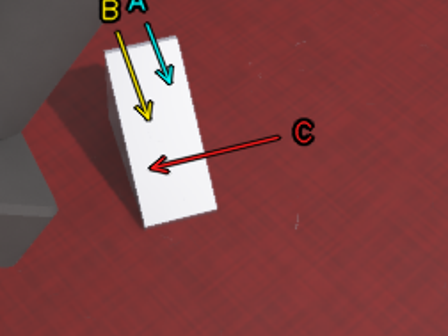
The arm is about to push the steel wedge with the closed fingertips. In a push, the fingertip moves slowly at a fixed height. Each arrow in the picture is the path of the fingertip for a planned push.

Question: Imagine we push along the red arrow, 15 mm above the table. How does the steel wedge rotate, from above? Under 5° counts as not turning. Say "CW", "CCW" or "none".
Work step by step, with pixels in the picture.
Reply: The push goes from (278, 137) to (151, 168).
In the picture, it goes mostly left.
The center of mass is at (154, 125).
The push's line passes below the center of mass.
Pushing left, below the center of mass, turns it clockwise.
Answer: CW
